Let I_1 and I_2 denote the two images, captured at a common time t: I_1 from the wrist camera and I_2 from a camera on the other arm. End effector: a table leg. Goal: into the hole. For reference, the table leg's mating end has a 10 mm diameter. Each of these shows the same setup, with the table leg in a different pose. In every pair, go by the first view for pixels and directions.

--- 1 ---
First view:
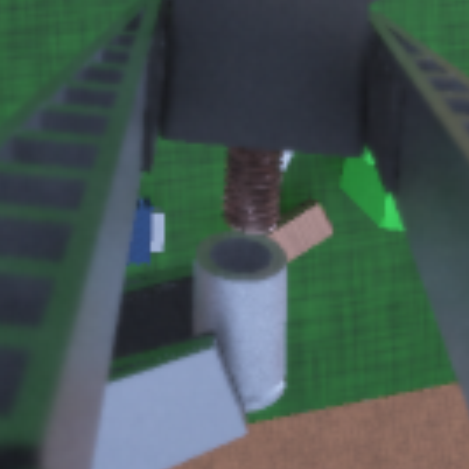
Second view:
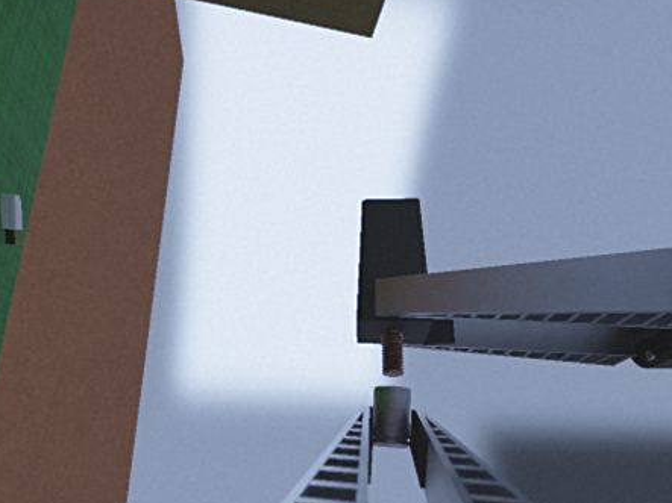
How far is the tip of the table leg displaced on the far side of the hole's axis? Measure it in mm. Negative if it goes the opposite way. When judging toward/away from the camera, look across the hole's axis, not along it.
-0.1
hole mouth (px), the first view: (240, 255)
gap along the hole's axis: 6.4 mm

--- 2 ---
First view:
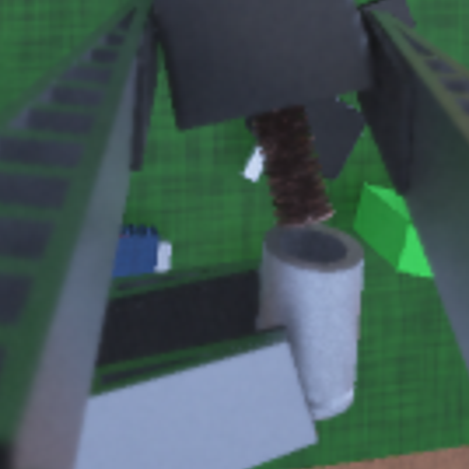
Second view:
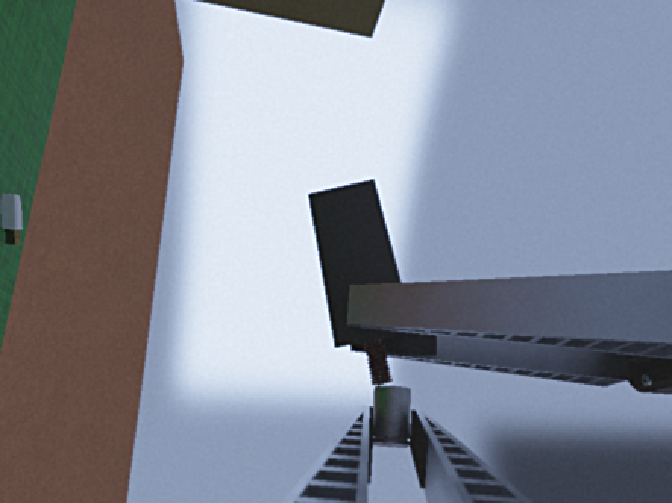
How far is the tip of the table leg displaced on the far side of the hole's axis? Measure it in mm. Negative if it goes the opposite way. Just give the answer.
+4.2
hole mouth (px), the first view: (313, 245)
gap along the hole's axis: 1.9 mm

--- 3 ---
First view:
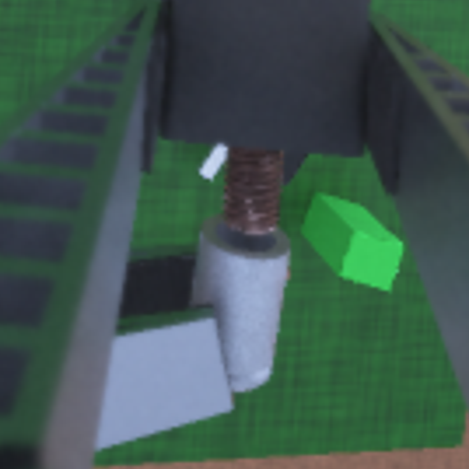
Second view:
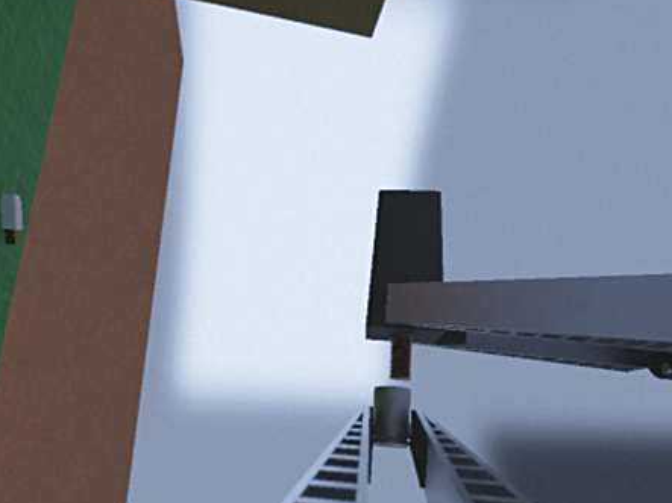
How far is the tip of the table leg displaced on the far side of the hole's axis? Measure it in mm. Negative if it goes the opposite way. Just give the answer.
-3.1
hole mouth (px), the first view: (245, 235)
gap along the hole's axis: 4.2 mm

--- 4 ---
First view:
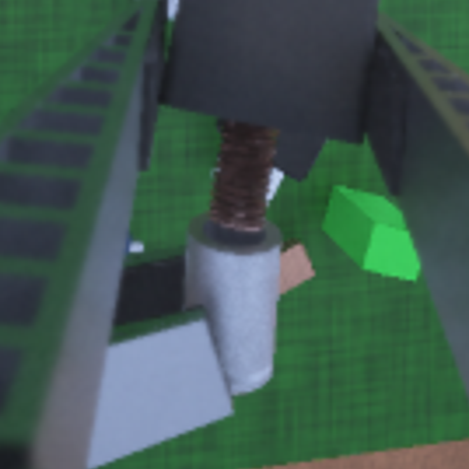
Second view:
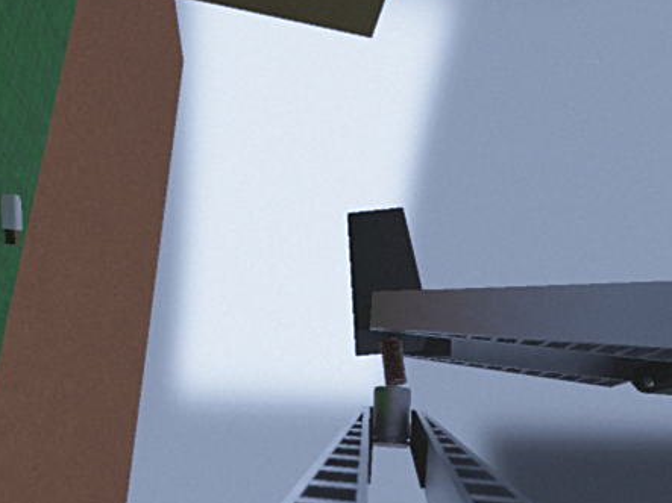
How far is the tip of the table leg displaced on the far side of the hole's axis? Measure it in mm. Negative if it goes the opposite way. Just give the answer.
-1.5
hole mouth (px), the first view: (234, 231)
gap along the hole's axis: 2.4 mm

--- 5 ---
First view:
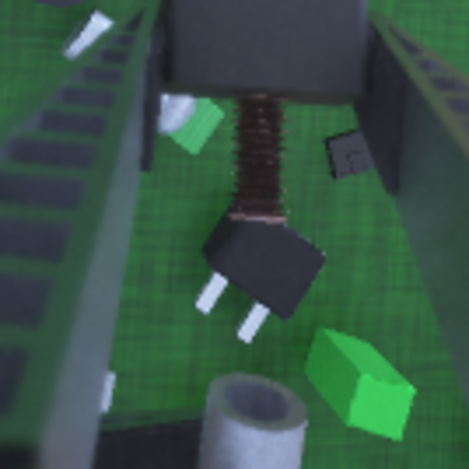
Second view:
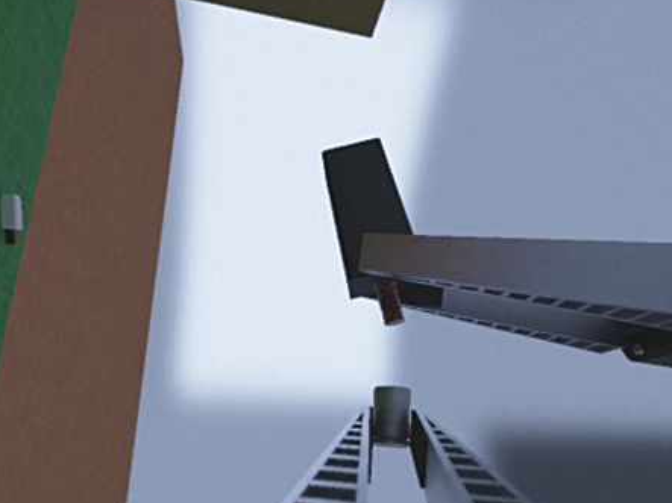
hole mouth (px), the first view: (257, 401)
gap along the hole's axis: 27.9 mm

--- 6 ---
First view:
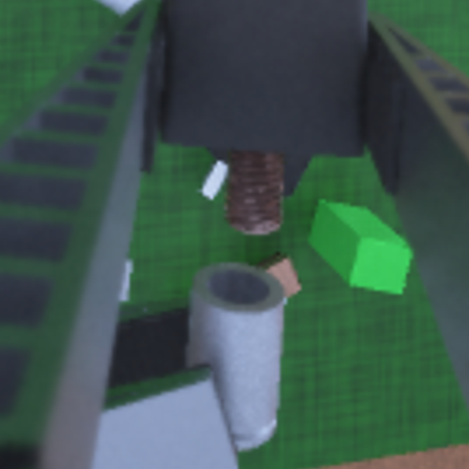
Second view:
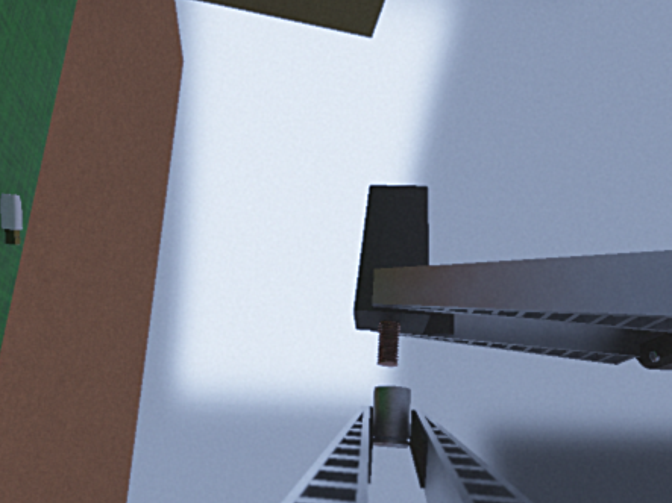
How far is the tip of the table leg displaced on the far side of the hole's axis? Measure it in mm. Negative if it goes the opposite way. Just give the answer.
+2.7
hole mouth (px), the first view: (238, 286)
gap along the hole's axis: 10.5 mm
